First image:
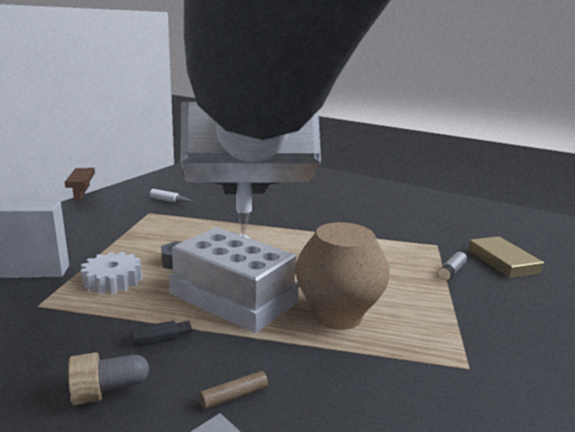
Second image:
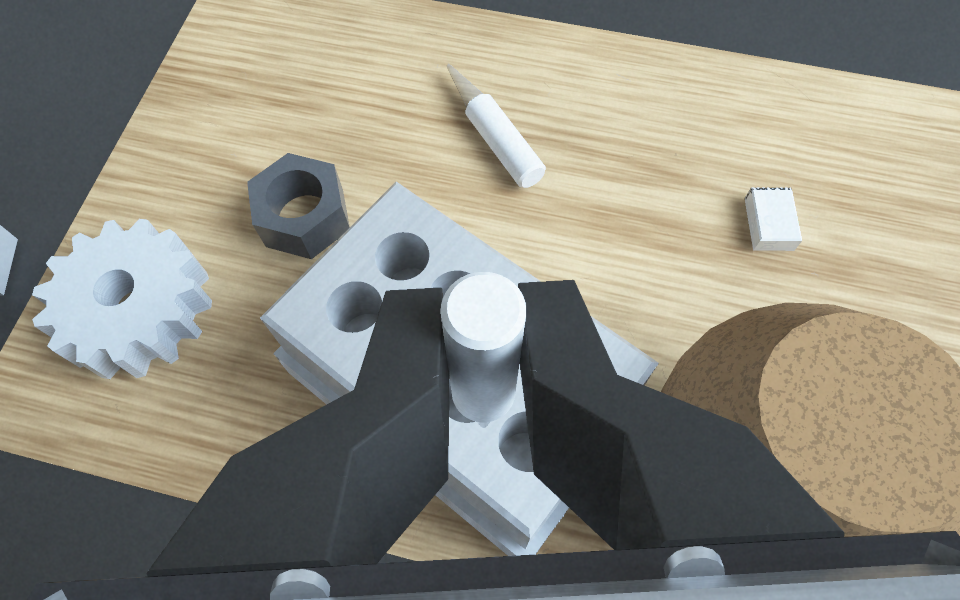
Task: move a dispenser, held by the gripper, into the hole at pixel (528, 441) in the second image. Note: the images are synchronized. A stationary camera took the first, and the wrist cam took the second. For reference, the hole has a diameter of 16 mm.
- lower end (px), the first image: [243, 237]
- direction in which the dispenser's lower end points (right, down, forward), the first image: [-0.06, 0.93, 0.37]
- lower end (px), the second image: [483, 423]
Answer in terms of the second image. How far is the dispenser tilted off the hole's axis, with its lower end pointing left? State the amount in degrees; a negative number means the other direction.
1
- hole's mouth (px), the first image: [256, 265]
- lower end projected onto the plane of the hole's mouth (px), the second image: [484, 449]
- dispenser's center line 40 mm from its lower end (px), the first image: [244, 191]
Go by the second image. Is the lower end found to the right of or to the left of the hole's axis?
left
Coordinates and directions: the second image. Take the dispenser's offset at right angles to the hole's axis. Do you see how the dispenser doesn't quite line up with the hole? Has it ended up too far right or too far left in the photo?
It's ended up too far left.
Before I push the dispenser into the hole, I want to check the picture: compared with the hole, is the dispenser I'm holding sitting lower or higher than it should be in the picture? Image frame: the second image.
lower
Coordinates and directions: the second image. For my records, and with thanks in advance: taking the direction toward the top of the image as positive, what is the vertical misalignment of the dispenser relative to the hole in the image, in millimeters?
-2.2 mm
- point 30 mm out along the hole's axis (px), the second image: [535, 409]
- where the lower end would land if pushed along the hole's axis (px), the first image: [242, 266]
